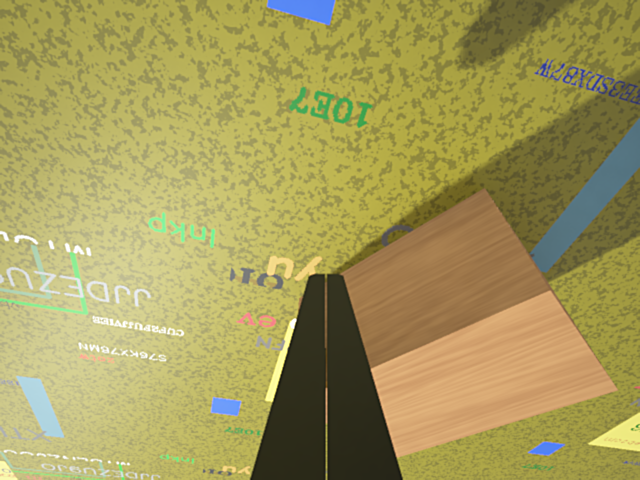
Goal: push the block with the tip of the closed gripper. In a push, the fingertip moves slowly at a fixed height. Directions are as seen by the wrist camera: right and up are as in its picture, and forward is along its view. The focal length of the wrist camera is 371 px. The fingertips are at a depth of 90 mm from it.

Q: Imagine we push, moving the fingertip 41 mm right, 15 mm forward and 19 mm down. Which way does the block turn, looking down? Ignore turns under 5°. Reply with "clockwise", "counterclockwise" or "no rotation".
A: clockwise

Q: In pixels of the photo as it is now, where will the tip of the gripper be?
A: (469, 343)

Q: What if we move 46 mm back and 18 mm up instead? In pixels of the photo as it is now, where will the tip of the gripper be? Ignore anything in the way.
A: (332, 175)

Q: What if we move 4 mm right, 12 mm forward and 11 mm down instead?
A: (341, 317)

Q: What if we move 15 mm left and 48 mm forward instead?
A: (283, 267)
